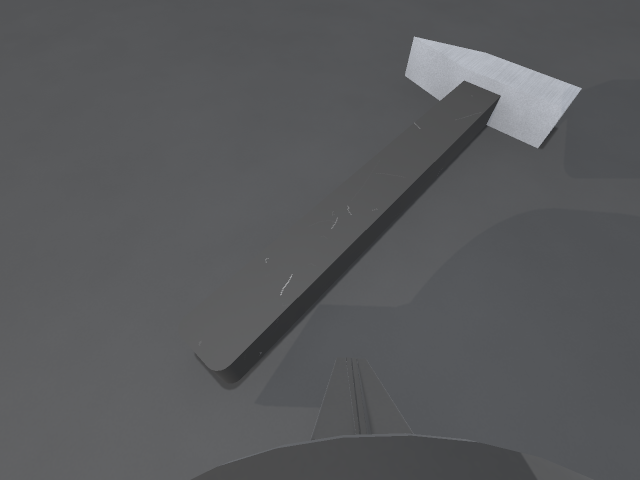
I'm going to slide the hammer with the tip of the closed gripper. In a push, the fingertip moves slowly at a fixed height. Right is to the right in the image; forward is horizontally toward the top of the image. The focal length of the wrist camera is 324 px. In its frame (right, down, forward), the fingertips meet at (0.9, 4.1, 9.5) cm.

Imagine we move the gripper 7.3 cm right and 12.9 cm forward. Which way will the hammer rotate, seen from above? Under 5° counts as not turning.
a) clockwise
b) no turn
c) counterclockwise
a

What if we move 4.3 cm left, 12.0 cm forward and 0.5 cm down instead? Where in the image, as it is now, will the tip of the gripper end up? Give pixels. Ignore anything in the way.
(254, 132)

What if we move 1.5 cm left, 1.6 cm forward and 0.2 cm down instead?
(299, 328)

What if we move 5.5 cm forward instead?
(342, 228)
